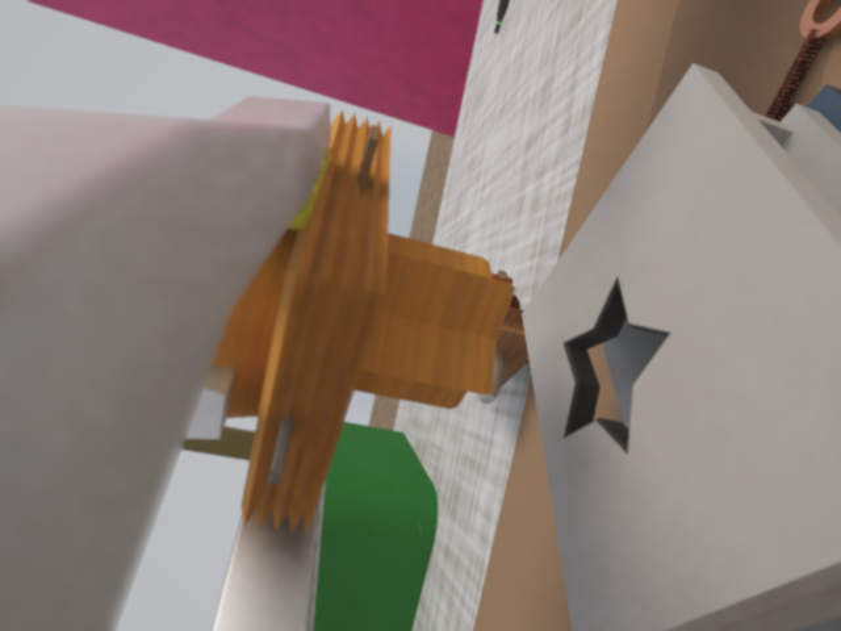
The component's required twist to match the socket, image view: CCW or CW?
CW

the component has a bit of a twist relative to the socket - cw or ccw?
ccw

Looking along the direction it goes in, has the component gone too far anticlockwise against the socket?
Yes
